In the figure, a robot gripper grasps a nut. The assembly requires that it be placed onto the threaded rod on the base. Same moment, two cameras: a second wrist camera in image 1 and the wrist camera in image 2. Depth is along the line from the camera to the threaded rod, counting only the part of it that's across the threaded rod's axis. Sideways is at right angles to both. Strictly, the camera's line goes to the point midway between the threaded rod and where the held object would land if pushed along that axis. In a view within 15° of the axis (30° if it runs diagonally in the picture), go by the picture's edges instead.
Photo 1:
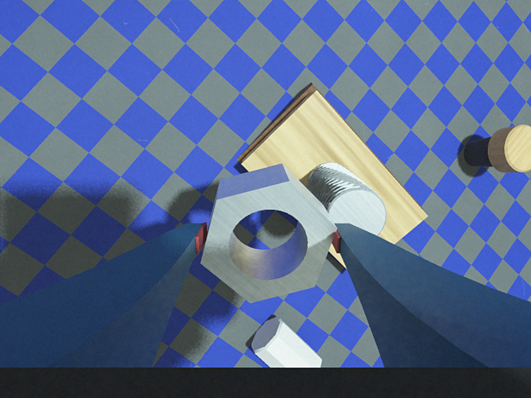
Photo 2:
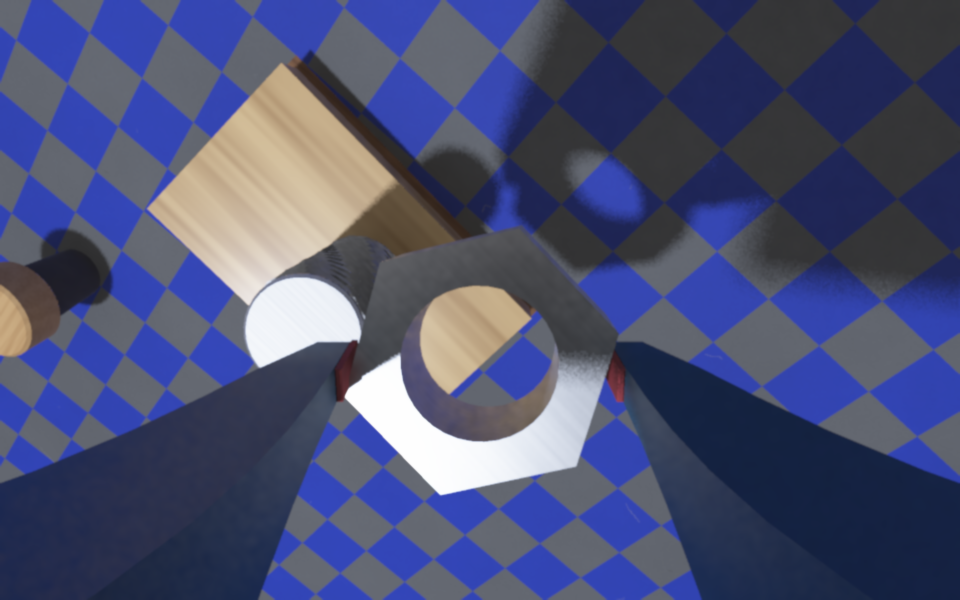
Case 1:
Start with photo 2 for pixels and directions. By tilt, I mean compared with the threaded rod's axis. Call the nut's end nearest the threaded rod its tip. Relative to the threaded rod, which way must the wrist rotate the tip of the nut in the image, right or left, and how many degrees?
Left, 5.0 degrees
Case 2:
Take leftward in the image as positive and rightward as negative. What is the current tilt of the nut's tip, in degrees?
-5.0°
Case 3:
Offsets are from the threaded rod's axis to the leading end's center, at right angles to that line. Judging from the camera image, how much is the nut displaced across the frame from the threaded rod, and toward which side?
30.9 mm toward the right
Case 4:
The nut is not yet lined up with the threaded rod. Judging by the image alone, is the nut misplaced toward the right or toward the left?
Toward the right
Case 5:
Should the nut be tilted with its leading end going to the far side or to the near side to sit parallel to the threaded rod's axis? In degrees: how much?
near side, 2.9°
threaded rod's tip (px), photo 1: (356, 218)
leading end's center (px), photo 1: (264, 219)
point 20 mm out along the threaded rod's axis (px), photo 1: (372, 238)
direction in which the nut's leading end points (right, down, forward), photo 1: [-0.07, -0.36, 0.93]
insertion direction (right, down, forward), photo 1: [-0.02, -0.28, 0.96]
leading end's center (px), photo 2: (487, 340)
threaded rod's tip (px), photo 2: (303, 334)
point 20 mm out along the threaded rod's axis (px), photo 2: (270, 366)
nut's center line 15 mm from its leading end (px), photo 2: (481, 358)
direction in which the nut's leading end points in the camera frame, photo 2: [0.07, -0.13, 0.99]
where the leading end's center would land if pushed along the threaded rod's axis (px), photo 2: (487, 337)
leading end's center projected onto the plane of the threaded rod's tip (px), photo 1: (264, 217)
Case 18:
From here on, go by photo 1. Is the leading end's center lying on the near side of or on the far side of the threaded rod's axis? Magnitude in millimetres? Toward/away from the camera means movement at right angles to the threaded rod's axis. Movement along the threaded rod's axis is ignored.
near side, 14.2 mm
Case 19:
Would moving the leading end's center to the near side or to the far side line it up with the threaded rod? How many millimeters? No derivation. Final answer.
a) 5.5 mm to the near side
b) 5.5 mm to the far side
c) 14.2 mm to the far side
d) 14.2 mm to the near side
c
